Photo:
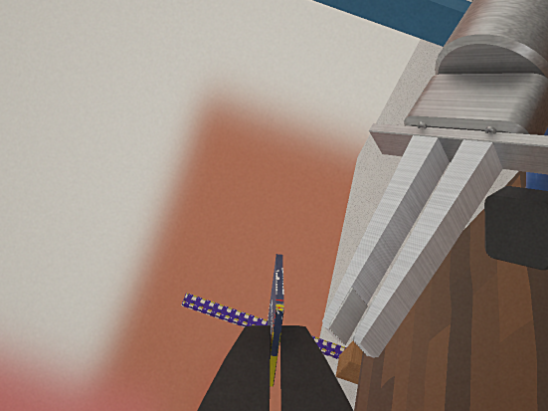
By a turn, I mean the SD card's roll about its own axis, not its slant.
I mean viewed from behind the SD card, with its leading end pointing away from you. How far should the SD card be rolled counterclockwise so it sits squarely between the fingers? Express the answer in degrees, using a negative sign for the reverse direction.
6.6
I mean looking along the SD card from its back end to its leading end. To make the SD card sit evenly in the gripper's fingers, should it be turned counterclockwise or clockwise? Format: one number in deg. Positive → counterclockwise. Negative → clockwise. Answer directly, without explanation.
6.6
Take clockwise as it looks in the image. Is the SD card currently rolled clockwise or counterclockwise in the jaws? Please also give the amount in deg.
6.6° clockwise
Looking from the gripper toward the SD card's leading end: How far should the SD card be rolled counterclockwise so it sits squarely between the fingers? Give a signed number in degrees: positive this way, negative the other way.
6.6
